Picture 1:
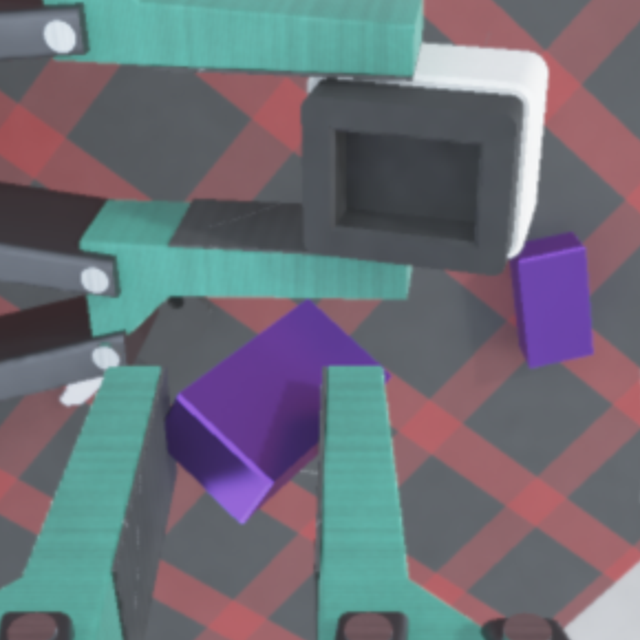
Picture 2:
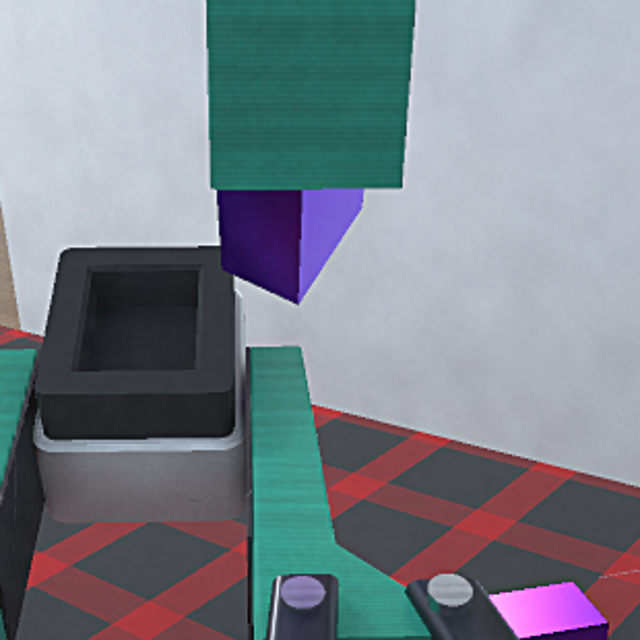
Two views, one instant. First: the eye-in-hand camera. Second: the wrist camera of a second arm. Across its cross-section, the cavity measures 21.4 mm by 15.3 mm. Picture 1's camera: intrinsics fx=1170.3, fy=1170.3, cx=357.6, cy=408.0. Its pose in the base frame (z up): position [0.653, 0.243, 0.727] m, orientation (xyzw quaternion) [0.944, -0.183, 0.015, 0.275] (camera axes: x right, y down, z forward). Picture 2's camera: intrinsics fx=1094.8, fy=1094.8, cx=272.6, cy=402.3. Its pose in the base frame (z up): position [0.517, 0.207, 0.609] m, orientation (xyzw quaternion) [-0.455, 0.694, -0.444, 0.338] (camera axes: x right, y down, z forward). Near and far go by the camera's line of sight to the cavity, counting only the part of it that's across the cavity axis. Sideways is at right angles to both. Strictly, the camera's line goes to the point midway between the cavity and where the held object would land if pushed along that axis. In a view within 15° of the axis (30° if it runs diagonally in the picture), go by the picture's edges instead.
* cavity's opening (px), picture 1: [404, 188]
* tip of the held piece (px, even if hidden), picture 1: [336, 356]
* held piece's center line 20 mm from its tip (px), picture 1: [256, 422]
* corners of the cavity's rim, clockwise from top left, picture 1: [333, 132], [479, 146], [473, 243], [334, 227]
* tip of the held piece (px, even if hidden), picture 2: [293, 240]
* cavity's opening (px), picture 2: [140, 314]
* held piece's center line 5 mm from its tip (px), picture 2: [293, 214]
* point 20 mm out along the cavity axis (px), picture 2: [128, 189]
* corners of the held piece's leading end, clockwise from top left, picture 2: [289, 182], [356, 211], [296, 303], [226, 270]
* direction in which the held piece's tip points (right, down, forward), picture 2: [0.00, 0.48, 0.88]
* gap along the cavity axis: 0.0164 m
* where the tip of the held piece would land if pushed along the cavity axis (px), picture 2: [290, 342]
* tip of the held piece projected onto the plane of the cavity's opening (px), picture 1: [363, 303]

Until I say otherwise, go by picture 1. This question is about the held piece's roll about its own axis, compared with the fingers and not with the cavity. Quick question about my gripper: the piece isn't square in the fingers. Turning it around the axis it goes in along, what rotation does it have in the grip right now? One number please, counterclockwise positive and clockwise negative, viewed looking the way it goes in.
-31°

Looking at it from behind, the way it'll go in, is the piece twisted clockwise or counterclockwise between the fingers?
clockwise

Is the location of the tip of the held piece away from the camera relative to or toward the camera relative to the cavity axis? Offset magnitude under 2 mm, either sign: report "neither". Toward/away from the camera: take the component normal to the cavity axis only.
away

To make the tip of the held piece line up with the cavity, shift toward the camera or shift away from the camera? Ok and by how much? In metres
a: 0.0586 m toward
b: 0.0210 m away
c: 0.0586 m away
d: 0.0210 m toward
d

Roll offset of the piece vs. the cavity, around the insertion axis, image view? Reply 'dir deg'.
cw 30

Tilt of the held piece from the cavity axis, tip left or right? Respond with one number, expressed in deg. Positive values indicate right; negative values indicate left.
+16

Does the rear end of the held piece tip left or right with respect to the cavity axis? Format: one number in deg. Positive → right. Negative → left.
-16

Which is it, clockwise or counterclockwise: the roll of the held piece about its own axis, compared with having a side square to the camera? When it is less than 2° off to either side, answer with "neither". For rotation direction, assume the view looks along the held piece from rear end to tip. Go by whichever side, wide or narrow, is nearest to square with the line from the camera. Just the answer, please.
counterclockwise

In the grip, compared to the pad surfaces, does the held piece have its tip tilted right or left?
right
